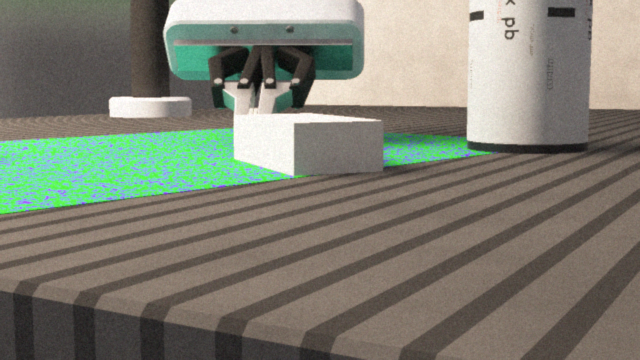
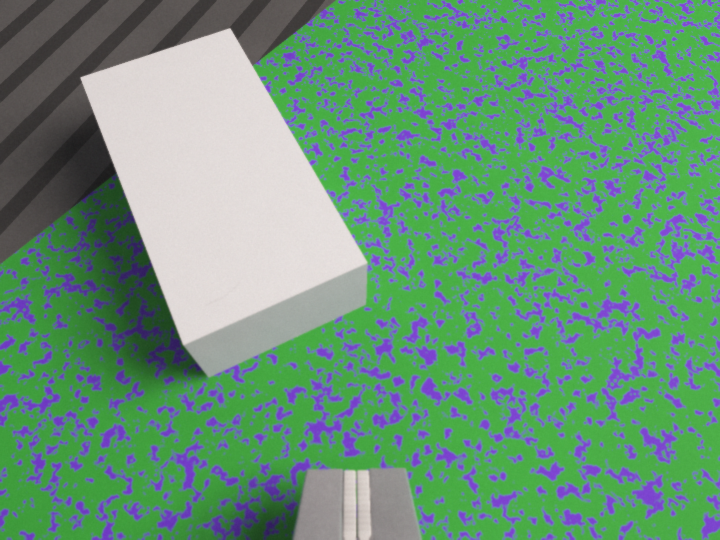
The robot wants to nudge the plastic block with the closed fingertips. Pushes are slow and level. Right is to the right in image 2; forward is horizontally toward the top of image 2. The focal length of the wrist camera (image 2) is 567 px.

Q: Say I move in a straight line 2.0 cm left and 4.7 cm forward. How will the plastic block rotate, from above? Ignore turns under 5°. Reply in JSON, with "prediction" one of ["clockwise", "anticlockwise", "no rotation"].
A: {"prediction": "no rotation"}

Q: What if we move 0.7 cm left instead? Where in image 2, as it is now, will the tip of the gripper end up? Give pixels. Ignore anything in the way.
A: (321, 492)

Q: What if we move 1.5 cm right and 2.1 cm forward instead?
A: (427, 389)
